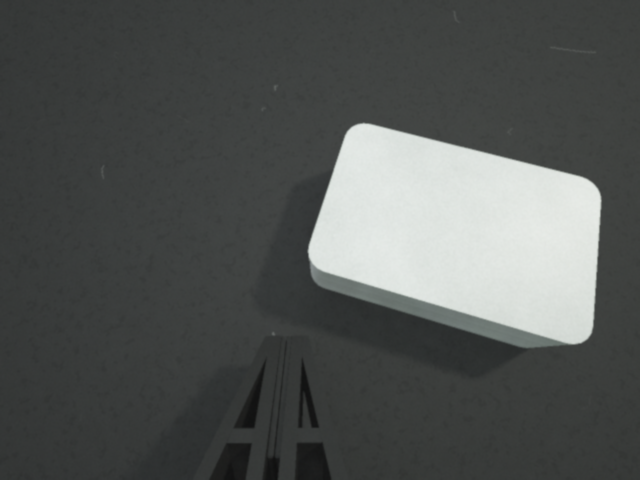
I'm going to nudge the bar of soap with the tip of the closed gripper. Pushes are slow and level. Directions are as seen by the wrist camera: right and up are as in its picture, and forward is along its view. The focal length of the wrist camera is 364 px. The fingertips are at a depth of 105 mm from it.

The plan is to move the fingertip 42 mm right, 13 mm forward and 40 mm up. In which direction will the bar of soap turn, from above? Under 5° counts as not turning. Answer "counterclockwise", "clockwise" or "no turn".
clockwise
